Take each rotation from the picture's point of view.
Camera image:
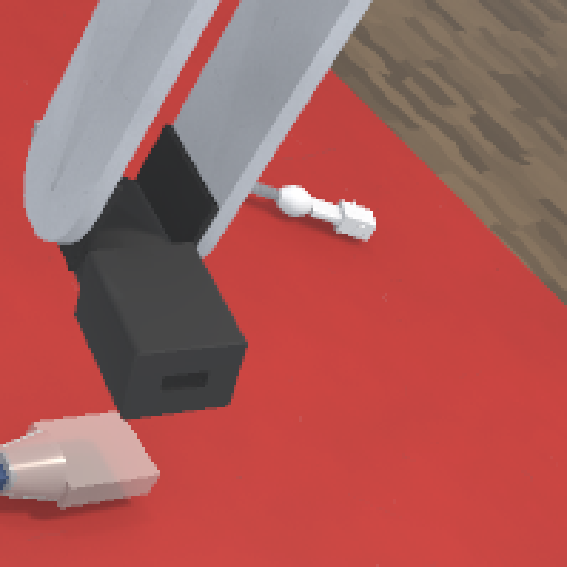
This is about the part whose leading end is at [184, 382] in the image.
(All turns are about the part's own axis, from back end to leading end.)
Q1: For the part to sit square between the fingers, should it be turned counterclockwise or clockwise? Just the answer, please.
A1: Clockwise

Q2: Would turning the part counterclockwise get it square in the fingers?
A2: No
